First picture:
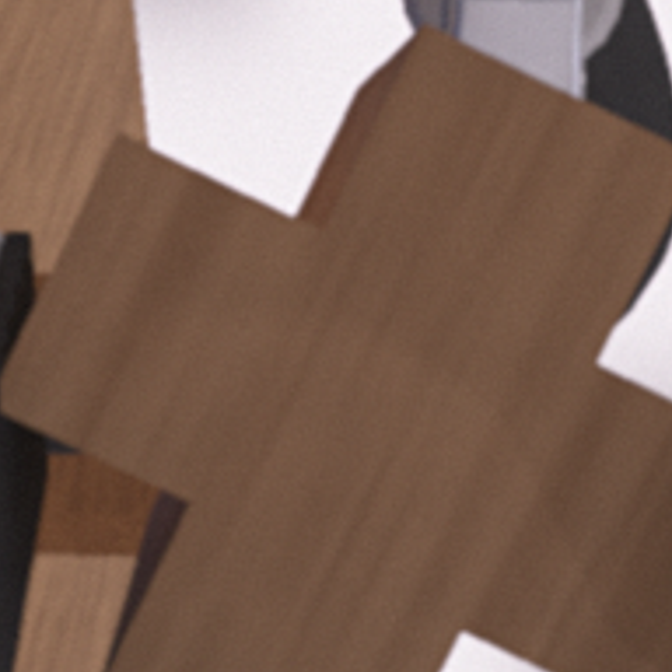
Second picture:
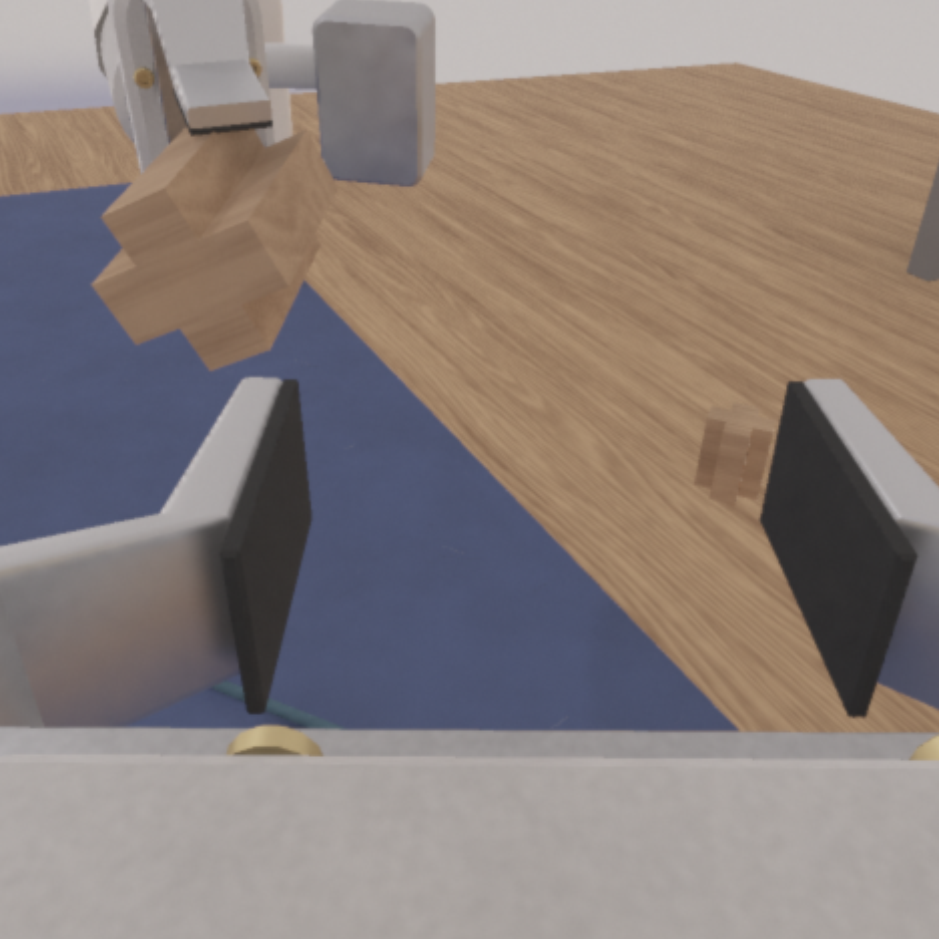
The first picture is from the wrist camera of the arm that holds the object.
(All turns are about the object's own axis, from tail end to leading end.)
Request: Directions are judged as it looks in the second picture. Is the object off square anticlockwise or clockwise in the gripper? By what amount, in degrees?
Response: 26 degrees anticlockwise
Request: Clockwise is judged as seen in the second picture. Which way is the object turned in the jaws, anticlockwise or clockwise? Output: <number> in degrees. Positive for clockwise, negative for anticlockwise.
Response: -26
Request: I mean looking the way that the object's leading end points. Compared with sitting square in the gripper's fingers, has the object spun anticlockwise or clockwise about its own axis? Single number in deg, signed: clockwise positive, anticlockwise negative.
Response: 26
